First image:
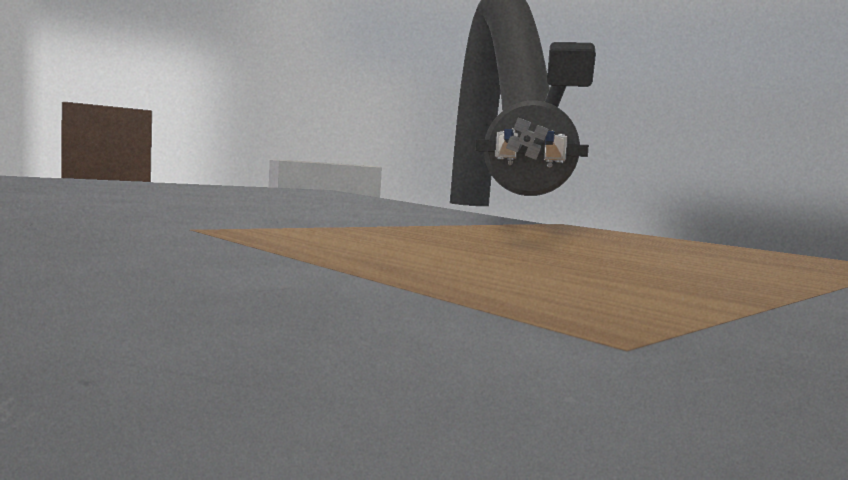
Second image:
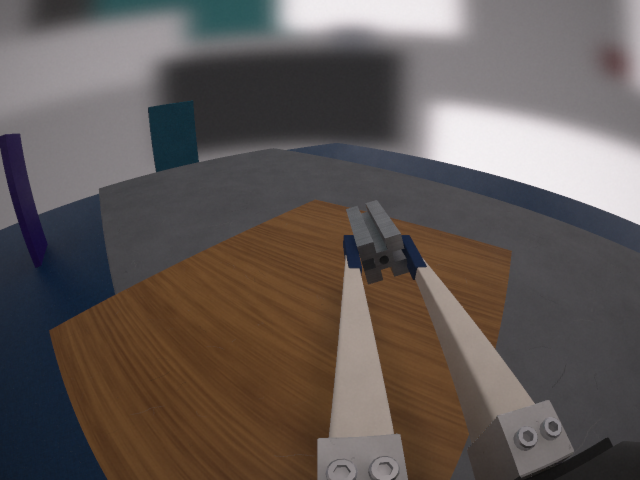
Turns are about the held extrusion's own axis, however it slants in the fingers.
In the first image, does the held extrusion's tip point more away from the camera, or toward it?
Toward

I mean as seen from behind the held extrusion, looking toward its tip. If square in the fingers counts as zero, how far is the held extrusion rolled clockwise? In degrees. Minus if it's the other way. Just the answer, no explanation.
-18

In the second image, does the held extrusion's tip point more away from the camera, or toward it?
Away
